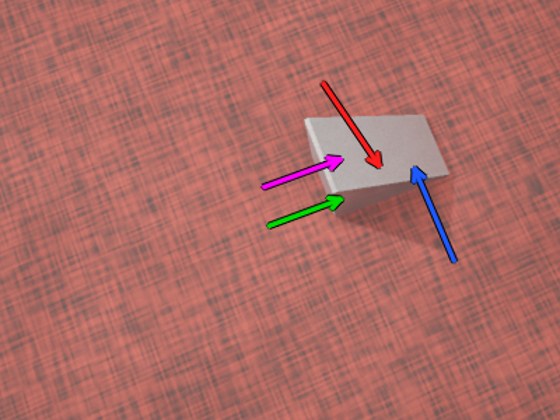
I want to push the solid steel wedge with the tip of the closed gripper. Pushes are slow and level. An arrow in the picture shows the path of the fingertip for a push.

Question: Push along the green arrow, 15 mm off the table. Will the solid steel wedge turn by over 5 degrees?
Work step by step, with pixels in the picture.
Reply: The push goes from (269, 225) to (340, 199).
In the picture, it goes mostly right.
The center of mass is at (364, 162).
The push's line passes below the center of mass.
Pushing right, below the center of mass, turns it counterclockwise.
Answer: Yes.
